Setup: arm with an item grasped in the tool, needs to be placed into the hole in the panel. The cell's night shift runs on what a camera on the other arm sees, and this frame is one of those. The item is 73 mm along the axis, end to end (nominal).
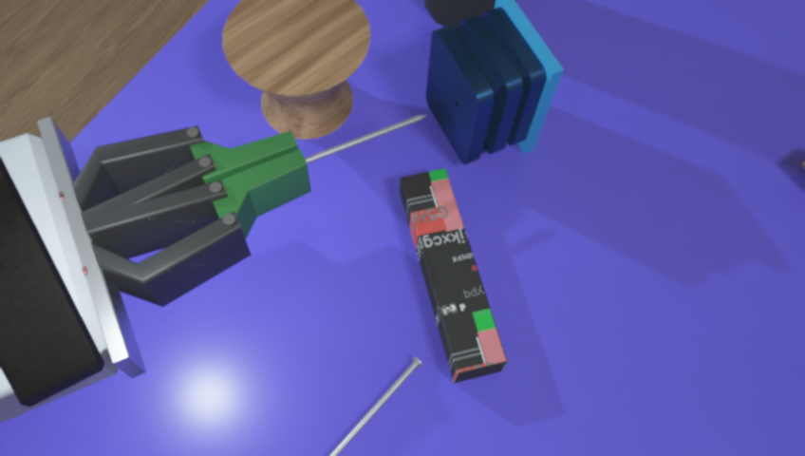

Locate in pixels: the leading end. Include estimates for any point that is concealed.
(426, 115)

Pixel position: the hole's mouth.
(456, 103)

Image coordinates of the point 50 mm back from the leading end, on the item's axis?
(319, 155)

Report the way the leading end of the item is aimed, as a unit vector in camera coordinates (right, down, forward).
[0.90, -0.37, 0.23]

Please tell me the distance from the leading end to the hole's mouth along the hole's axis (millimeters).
14.9 mm

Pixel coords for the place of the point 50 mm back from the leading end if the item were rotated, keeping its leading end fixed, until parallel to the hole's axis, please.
(319, 156)

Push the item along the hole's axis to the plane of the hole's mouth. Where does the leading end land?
(456, 103)
